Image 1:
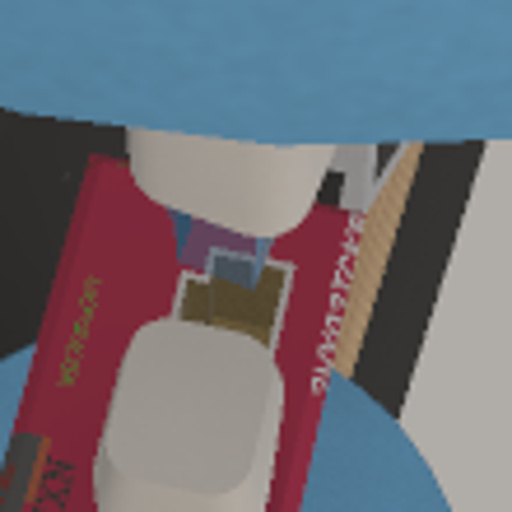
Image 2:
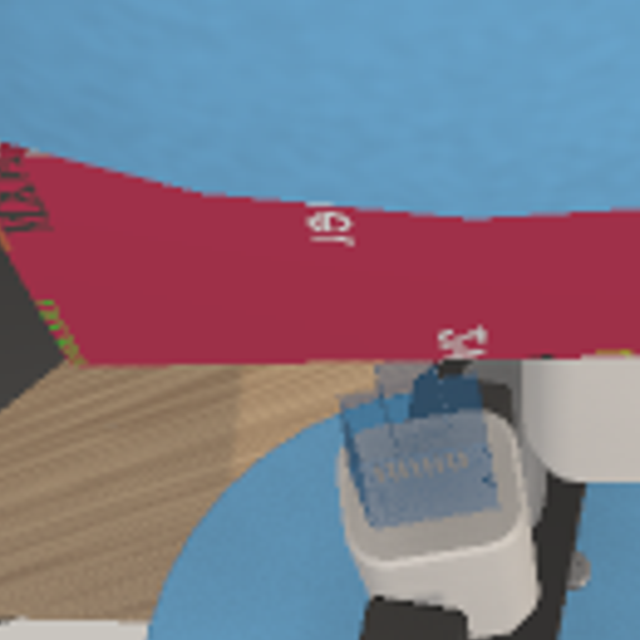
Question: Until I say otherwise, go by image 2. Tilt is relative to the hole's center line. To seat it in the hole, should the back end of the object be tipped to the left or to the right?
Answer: left

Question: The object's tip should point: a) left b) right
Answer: b

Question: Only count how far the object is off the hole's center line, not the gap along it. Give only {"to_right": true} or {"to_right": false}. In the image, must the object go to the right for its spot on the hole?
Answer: {"to_right": false}

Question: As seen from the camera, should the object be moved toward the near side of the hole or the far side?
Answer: far
